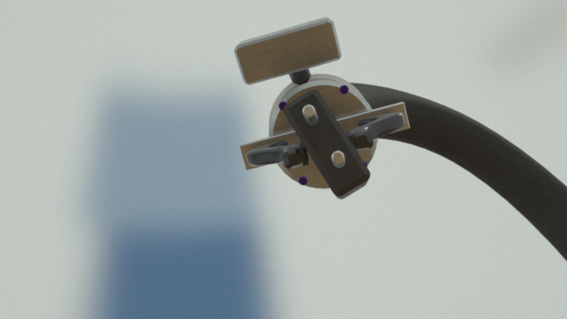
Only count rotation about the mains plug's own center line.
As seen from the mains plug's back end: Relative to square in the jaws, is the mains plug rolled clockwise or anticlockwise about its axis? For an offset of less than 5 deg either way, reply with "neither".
Clockwise
